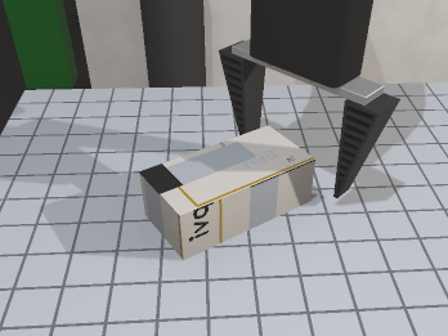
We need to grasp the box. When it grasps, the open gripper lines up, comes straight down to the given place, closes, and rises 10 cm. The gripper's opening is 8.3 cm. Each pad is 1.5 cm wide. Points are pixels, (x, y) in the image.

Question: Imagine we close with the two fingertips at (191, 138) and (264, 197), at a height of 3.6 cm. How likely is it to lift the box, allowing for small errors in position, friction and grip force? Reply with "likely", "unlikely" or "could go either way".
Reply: could go either way
